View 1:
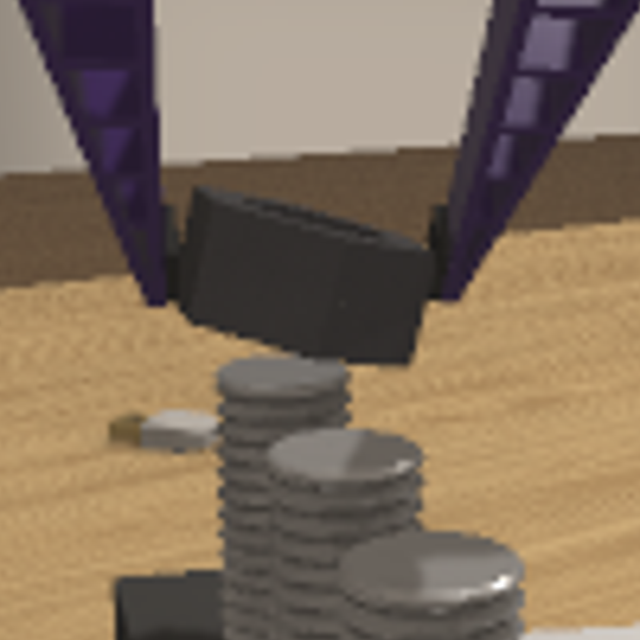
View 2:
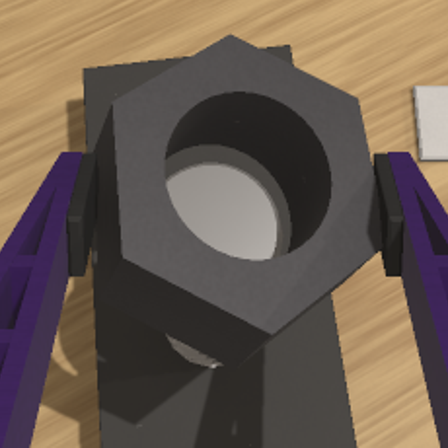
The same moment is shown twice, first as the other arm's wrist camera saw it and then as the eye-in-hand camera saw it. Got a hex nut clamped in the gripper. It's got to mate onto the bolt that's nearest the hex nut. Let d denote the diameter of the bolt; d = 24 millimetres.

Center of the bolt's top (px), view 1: (283, 369)
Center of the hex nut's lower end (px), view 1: (288, 334)
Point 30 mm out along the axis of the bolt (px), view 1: (280, 197)
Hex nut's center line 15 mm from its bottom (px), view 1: (308, 249)
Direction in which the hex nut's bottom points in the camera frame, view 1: [-0.27, 0.95, 0.16]
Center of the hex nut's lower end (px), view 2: (215, 219)
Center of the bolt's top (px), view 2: (210, 230)
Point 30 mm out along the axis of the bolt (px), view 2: (206, 171)
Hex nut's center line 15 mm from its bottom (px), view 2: (239, 185)
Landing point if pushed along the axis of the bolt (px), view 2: (216, 230)
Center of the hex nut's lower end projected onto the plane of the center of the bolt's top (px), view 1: (288, 369)
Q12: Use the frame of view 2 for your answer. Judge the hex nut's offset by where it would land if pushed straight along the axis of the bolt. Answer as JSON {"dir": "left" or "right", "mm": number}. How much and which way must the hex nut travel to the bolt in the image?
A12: {"dir": "left", "mm": 1.0}
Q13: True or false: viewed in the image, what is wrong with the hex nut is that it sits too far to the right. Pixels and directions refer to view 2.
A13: True
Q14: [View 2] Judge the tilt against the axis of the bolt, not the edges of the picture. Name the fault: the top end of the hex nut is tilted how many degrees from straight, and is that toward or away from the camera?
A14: 2.7 degrees away from the camera
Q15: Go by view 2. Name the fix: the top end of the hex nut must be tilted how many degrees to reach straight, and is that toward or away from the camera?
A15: 2.7 degrees toward the camera
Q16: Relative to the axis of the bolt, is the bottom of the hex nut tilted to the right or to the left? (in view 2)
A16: Left
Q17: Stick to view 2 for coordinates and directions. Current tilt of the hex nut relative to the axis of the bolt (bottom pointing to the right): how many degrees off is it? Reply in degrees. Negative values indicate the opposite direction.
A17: -14.7
